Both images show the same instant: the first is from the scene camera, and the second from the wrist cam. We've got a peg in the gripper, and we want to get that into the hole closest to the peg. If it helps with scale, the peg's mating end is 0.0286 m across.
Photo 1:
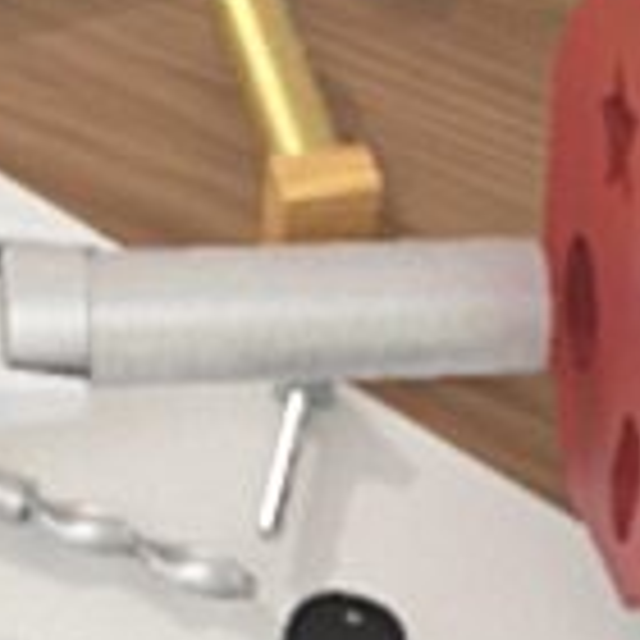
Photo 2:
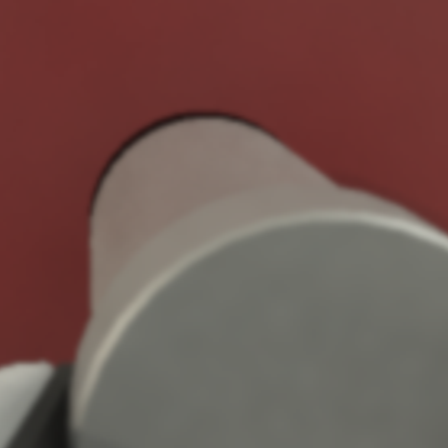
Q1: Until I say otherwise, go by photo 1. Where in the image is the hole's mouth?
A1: (581,302)
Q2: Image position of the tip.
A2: (534,304)
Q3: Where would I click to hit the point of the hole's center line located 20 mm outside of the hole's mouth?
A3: (487,305)
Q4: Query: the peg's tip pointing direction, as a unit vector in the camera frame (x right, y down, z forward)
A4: [1.00, -0.03, 0.08]
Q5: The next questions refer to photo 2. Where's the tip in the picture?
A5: (207,235)
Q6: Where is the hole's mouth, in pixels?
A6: (203,224)
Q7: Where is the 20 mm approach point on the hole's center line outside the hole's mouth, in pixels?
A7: (213,245)
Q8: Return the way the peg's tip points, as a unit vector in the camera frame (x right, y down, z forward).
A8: [-0.12, -0.10, 0.99]
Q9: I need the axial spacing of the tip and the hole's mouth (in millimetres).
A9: 9.9 mm
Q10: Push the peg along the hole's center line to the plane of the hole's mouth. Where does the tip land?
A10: (202,225)
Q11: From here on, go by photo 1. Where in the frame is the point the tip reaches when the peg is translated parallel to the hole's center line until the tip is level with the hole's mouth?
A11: (581,302)
